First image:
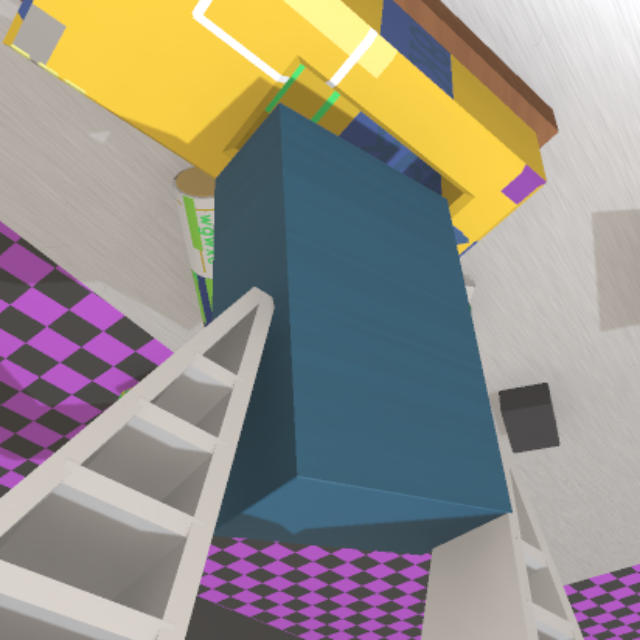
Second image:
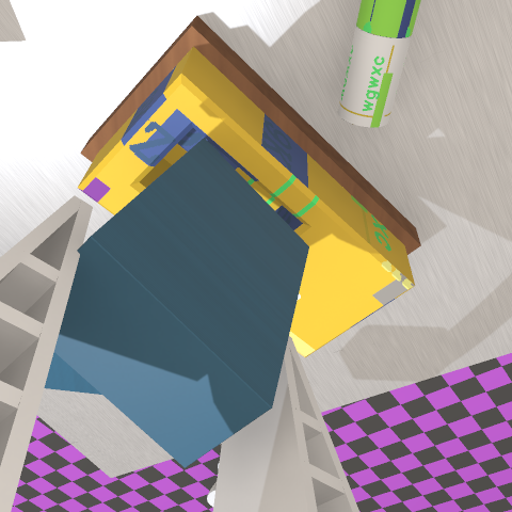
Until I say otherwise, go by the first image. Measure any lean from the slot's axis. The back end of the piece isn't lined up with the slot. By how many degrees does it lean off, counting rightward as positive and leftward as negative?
+9.7°
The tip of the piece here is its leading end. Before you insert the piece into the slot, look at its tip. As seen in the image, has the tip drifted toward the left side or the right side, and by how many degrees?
The left side, 9.7 degrees
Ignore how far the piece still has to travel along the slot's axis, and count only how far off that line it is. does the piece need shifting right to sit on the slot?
yes
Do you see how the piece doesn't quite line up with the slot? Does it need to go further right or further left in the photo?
It needs to go further right.
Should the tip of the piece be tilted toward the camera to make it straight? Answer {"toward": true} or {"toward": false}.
{"toward": false}
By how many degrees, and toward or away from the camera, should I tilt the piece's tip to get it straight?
10.5 degrees, away from the camera.
